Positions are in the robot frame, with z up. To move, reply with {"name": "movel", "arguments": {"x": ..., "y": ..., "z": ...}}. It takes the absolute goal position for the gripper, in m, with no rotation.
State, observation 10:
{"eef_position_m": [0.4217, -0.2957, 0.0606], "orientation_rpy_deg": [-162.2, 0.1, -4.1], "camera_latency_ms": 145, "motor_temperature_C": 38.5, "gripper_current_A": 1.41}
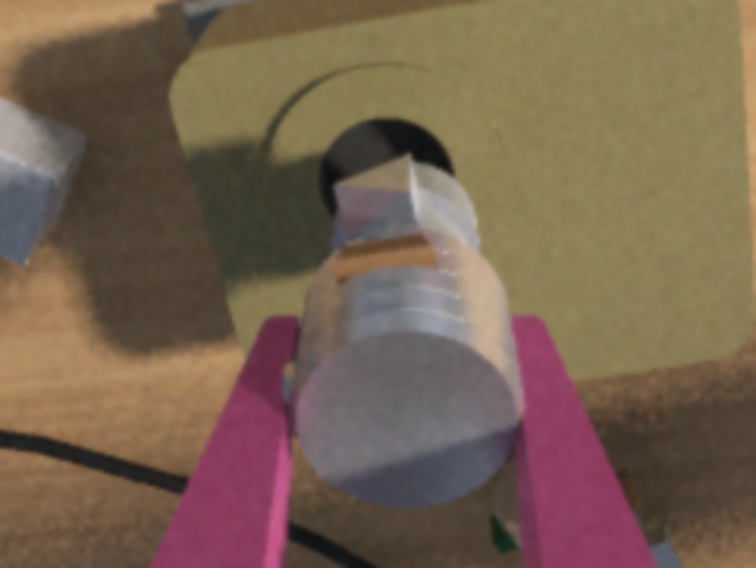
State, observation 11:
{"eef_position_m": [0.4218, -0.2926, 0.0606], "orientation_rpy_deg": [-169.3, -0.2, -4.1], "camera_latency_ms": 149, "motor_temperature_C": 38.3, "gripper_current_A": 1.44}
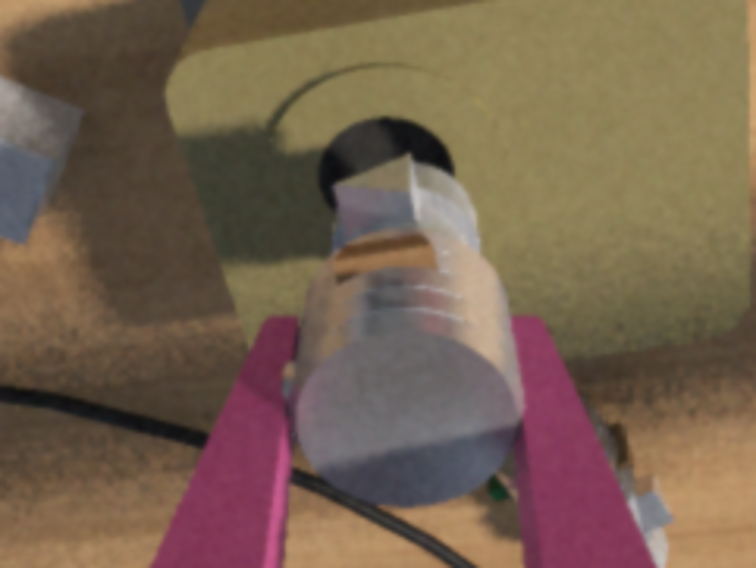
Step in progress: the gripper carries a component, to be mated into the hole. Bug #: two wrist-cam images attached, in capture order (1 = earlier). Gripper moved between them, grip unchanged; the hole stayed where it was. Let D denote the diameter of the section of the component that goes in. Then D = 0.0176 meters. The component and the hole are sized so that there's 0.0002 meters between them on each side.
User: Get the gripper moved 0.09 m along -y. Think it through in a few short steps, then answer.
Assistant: Now at [0.4218, -0.2926, 0.0606]
Move by [0.0000, -0.0900, 0.0000]
x: 0.4218 + 0.0000 = 0.4218
y: -0.2926 - 0.0900 = -0.3826
z: 0.0606 + 0.0000 = 0.0606
So: {"name": "movel", "arguments": {"x": 0.4218, "y": -0.3826, "z": 0.0606}}
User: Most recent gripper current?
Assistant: 1.44 A
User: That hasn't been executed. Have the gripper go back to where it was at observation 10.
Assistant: {"name": "movel", "arguments": {"x": 0.4217, "y": -0.2957, "z": 0.0606}}
